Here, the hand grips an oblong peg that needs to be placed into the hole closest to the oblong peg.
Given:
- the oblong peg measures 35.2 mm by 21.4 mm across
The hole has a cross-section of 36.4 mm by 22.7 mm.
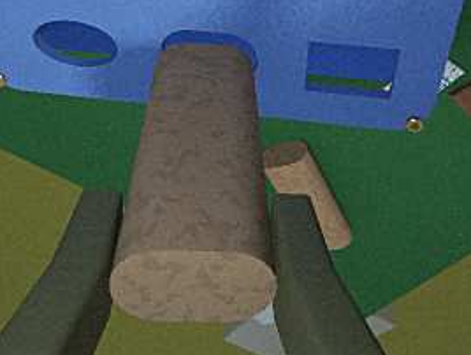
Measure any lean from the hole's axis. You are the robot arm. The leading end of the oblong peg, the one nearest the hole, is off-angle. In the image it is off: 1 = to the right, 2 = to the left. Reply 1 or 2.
2
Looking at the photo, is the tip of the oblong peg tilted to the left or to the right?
To the left.
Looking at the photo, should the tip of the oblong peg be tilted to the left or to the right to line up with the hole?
To the right.
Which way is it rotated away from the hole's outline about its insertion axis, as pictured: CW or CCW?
CW
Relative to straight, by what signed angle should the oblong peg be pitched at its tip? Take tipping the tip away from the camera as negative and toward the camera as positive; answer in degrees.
+11.8°
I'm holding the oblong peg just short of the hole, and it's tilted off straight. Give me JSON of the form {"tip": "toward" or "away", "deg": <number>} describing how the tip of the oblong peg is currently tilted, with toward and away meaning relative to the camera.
{"tip": "away", "deg": 11.8}
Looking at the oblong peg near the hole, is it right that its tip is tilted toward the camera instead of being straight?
No
